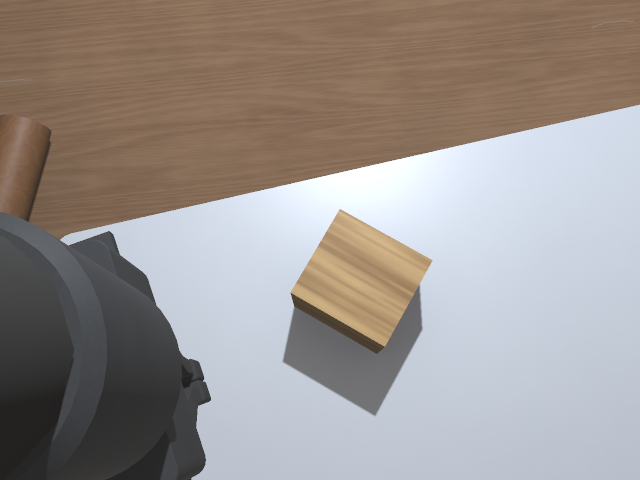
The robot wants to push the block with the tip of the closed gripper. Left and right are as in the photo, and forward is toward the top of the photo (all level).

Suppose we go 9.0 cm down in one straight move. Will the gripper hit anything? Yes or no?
No
